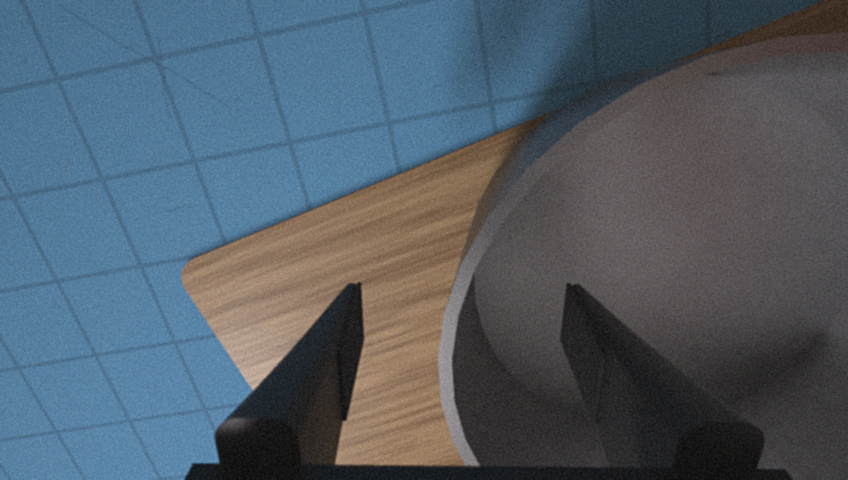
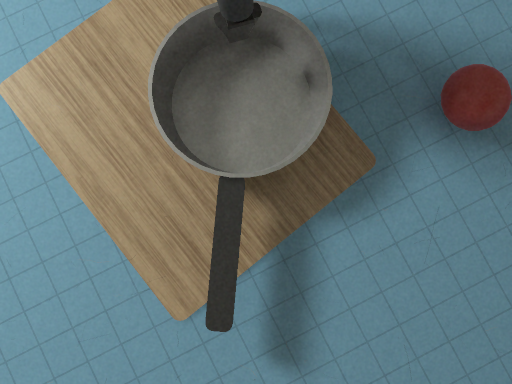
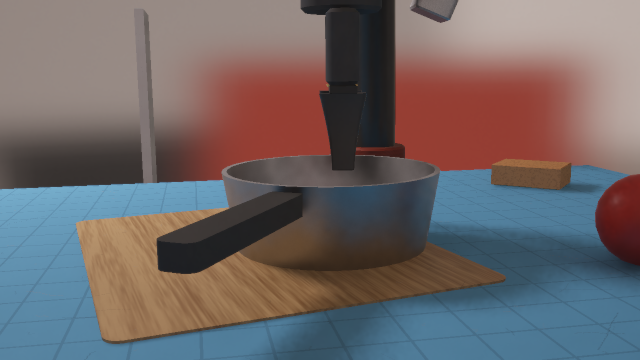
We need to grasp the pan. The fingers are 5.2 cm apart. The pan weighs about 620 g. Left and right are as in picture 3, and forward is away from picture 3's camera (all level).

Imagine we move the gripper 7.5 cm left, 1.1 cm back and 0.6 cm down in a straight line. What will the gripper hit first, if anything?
The pan
